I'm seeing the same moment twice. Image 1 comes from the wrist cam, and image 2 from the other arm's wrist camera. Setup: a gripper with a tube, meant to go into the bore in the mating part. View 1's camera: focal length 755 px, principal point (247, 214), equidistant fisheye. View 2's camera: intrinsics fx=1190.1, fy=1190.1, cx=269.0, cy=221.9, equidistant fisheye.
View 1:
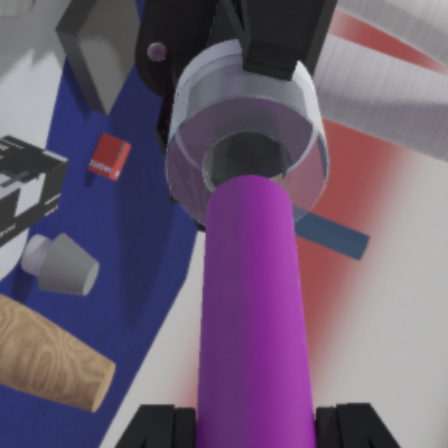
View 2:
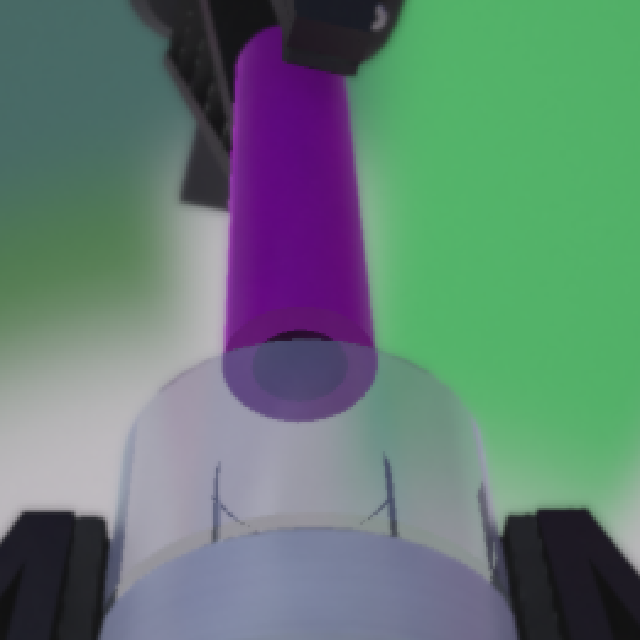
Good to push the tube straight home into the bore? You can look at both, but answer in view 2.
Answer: Yes. It's lined up and straight, so push it straight in.
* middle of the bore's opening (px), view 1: (247, 170)
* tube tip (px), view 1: (249, 211)
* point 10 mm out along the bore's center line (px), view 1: (248, 206)
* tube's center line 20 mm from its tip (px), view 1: (252, 305)
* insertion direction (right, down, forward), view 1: [-0.02, -0.57, 0.82]
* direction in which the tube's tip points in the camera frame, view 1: [-0.01, -0.57, 0.82]
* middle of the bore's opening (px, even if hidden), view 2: (303, 473)
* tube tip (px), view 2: (299, 366)
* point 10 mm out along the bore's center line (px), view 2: (300, 377)
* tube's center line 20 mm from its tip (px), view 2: (295, 219)
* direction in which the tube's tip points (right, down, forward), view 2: [0.00, 0.57, -0.82]
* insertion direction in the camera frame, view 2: [0.00, 0.57, -0.82]
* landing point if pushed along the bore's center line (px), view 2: (303, 473)
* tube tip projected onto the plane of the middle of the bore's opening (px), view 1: (247, 170)
